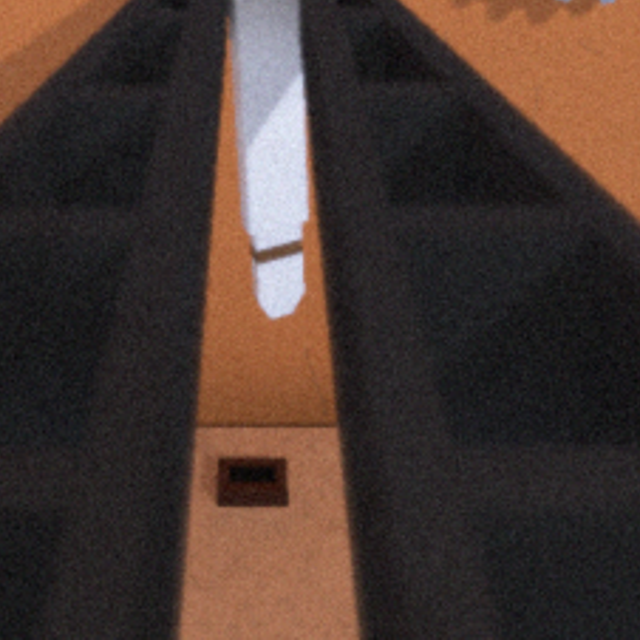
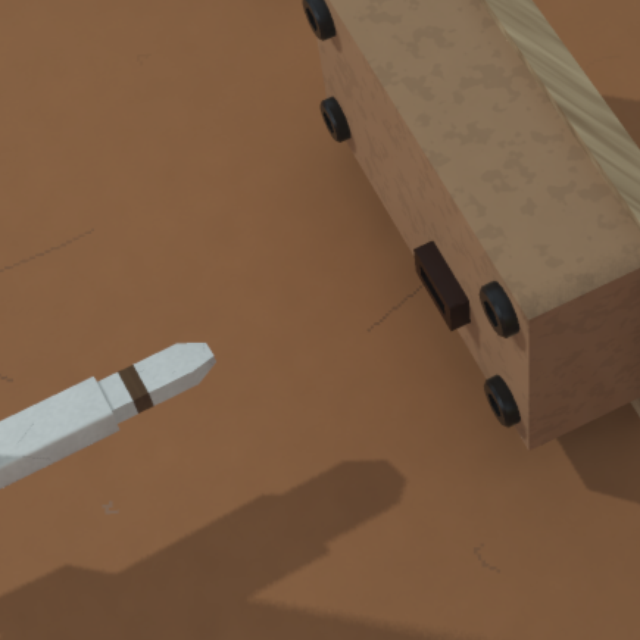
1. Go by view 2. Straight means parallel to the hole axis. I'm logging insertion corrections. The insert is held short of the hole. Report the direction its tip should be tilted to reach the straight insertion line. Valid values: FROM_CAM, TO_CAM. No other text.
TO_CAM
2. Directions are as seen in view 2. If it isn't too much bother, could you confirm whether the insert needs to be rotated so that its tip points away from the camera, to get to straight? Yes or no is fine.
No
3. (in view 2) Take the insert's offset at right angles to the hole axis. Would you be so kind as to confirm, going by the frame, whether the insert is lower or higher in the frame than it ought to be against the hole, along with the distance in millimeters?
Higher, 4.6 mm
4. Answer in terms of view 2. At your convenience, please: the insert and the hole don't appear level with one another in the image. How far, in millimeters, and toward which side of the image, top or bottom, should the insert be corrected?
Toward the bottom, 4.6 mm
